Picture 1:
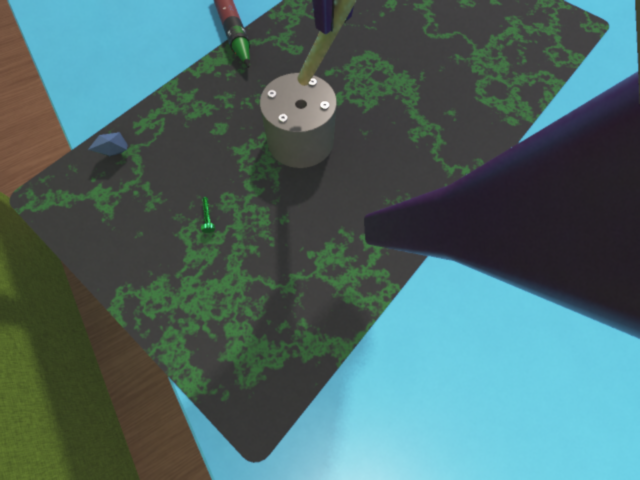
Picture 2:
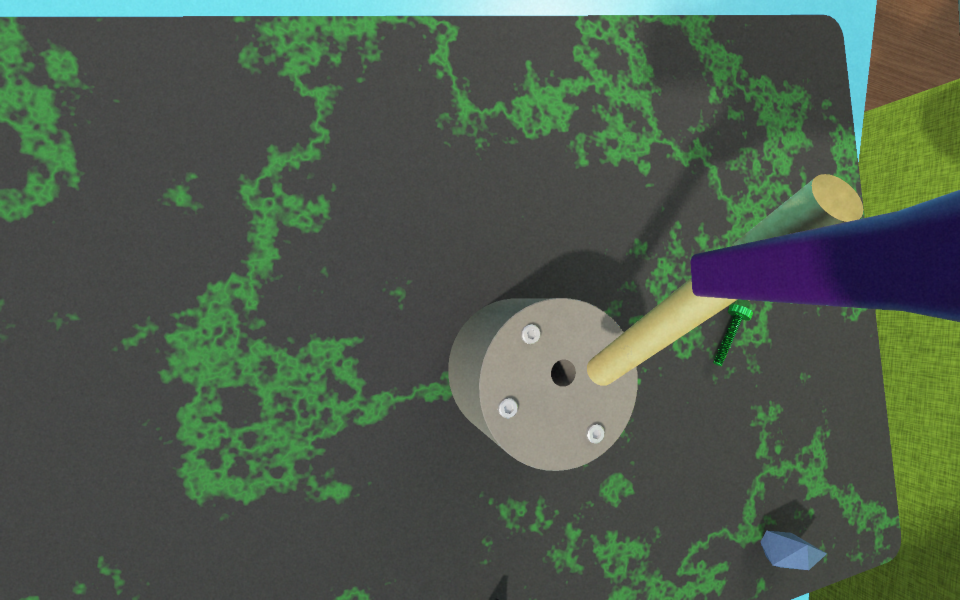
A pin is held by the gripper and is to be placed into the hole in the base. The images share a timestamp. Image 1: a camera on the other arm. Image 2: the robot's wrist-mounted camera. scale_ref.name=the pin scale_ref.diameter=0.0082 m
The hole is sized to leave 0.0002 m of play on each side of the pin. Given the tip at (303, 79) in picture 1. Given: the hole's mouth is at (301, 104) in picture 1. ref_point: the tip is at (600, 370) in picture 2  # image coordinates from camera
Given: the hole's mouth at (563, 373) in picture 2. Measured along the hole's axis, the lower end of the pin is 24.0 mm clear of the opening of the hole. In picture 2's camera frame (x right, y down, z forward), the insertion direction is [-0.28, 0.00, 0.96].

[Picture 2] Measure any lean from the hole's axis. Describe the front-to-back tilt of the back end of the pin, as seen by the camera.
Leaning toward the camera
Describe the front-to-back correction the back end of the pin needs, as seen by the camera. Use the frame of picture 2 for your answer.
Leaning away from the camera
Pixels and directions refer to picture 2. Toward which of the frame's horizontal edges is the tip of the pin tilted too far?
Toward the bottom edge
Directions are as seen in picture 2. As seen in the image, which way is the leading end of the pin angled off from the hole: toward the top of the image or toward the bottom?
bottom
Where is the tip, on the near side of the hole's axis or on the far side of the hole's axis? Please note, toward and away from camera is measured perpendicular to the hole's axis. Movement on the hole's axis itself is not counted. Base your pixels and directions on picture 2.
Near side
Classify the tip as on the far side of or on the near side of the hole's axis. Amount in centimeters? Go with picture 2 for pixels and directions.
Near side, 0.13 cm
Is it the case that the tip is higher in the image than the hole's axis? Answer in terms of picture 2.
Yes
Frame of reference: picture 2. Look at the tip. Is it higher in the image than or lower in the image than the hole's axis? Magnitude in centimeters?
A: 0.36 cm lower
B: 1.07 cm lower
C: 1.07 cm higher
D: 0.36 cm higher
D
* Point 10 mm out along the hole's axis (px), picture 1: (300, 93)
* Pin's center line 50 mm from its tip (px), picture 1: (329, 30)
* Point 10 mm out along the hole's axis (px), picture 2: (577, 377)
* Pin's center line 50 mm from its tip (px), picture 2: (715, 287)
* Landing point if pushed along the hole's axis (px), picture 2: (562, 361)
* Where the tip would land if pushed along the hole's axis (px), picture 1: (304, 107)
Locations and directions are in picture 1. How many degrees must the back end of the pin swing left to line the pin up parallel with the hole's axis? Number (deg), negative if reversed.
+16
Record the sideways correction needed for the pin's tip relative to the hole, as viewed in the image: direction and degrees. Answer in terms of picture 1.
Right, 16°
